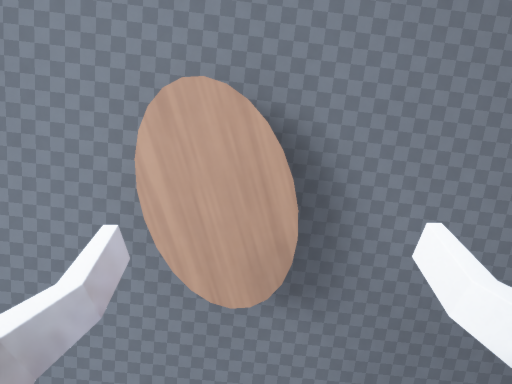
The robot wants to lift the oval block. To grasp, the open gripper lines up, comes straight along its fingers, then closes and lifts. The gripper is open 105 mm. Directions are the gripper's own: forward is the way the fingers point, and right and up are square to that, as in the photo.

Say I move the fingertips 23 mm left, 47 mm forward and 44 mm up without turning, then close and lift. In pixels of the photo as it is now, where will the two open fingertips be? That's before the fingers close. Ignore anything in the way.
(82, 81) and (340, 80)

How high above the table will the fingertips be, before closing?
62 mm

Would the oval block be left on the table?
Yes.

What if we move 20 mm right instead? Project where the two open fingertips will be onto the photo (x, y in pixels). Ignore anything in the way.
(181, 242) and (475, 240)

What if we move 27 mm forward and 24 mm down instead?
(158, 239) and (376, 238)

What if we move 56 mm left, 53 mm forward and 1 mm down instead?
(54, 172) and (258, 170)

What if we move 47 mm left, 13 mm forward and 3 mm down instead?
(19, 225) and (283, 224)
